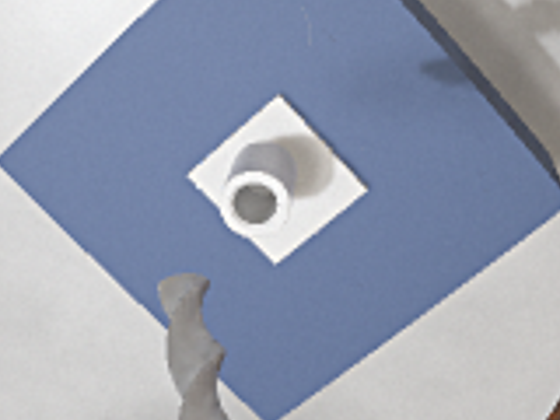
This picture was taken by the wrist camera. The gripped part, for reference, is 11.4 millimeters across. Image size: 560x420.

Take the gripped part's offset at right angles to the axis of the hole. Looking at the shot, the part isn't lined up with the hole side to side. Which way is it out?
Left
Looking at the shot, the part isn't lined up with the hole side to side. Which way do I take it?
Right
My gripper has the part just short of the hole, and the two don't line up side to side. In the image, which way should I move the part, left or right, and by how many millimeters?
Right, 10.4 mm
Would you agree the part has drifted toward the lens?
Yes
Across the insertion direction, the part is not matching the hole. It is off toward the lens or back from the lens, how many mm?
Toward the lens, 16.3 mm.
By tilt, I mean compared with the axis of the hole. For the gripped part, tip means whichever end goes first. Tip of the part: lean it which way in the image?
Right
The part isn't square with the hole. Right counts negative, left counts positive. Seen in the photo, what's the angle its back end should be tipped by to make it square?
14°
